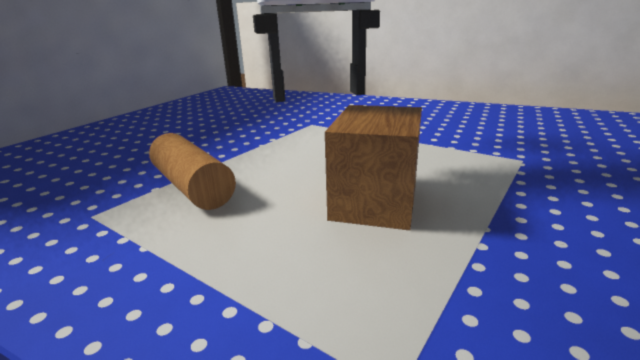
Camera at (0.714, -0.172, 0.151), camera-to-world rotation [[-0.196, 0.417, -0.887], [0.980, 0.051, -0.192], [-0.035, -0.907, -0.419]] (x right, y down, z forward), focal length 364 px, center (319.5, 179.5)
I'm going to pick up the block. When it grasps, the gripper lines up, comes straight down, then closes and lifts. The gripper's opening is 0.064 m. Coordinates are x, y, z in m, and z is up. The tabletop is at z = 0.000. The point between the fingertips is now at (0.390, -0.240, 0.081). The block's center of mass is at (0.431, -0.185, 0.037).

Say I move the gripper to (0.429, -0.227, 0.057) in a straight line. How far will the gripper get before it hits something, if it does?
About 0.016 m
